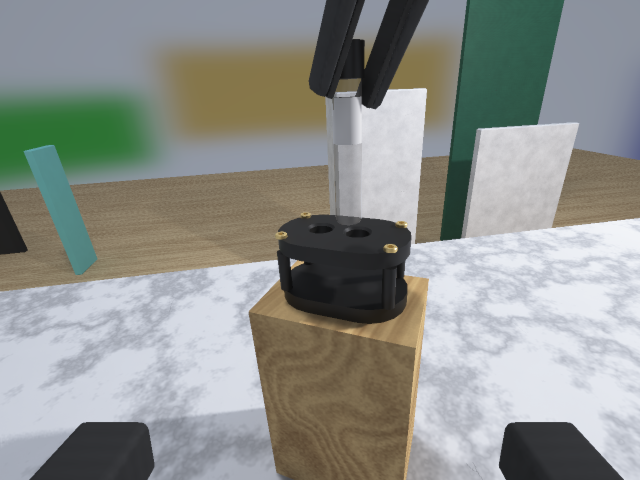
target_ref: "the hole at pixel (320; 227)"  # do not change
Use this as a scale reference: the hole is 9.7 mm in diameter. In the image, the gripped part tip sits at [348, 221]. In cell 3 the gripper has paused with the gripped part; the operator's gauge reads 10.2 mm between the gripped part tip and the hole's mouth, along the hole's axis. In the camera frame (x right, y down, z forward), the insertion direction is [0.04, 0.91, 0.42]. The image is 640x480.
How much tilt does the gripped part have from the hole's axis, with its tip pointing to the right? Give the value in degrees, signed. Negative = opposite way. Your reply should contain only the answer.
0
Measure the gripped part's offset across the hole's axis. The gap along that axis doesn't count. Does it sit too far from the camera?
No.
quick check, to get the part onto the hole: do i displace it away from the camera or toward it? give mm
away from the camera, 19.6 mm
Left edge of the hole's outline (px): [309, 228]
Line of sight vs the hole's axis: 68°
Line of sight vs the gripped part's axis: 69°
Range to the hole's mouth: 13.7 cm
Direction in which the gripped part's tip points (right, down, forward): [0.04, 0.91, 0.42]
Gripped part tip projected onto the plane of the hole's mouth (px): [348, 247]
